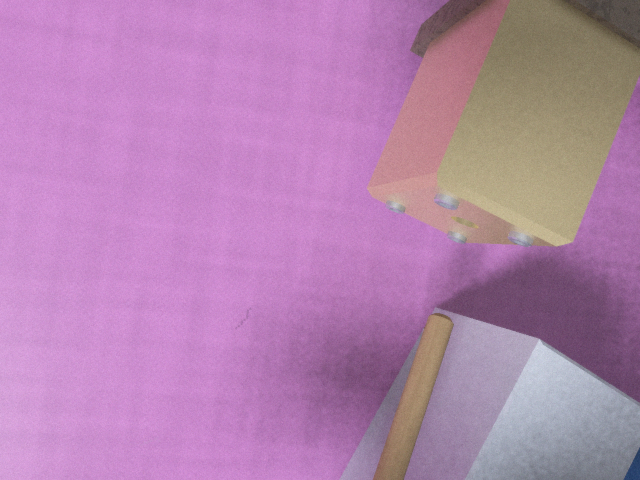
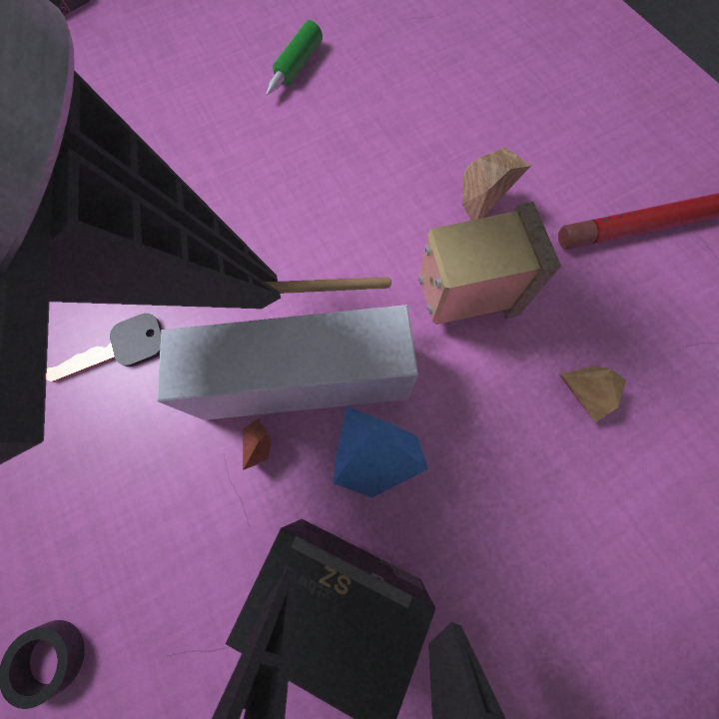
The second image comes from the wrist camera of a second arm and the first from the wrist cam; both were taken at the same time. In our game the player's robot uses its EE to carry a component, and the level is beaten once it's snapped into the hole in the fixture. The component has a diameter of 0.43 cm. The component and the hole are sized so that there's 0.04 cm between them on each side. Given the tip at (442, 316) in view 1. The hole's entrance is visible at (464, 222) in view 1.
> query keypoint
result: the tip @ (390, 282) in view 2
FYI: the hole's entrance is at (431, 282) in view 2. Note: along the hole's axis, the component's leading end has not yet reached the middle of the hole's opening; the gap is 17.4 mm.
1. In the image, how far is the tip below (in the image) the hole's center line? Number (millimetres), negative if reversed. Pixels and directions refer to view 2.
-3.3
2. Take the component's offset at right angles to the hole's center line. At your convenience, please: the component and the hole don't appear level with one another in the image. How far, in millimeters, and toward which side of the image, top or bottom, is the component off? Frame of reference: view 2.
Toward the top, 3.3 mm
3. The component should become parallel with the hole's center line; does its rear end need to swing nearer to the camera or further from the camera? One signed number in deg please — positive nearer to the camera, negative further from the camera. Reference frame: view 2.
-11.5
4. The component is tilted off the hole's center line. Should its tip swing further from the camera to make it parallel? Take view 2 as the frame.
No
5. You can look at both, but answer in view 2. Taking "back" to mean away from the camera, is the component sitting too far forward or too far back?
too far forward
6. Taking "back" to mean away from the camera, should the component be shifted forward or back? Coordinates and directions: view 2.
back
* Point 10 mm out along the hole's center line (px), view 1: (443, 273)
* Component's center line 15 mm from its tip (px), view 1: (413, 403)
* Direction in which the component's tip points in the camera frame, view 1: [0.37, -0.87, 0.33]
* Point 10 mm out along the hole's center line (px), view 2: (407, 287)
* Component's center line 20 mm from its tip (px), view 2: (339, 284)
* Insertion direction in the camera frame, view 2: [0.98, -0.22, 0.04]
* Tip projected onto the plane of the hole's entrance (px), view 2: (434, 273)
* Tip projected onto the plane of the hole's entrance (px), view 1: (482, 221)
